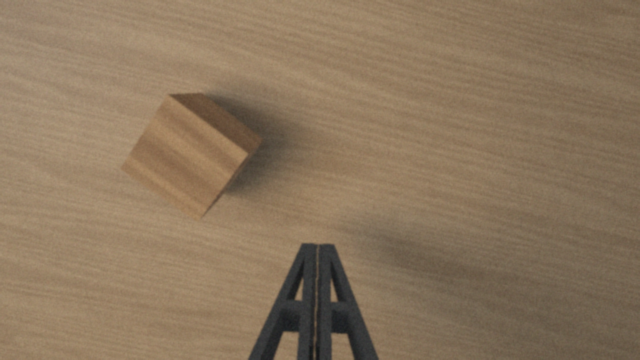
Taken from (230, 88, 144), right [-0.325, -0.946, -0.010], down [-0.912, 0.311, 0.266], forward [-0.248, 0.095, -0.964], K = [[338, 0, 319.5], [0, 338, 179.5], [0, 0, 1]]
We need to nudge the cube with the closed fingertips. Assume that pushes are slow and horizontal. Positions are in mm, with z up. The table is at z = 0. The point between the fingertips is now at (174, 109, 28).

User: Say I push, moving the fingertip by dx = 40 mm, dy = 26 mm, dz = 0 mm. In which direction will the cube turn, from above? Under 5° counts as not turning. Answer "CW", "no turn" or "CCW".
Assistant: no turn

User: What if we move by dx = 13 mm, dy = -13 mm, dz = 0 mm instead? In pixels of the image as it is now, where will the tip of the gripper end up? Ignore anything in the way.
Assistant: (341, 209)

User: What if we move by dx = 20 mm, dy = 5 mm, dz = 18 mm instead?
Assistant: (280, 227)

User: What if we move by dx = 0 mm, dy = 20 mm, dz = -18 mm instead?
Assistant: (275, 244)

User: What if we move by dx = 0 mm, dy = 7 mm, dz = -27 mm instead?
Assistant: (303, 228)

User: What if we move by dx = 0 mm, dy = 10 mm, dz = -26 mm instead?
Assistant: (298, 230)

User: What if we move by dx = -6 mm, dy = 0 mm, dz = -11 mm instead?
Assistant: (323, 251)
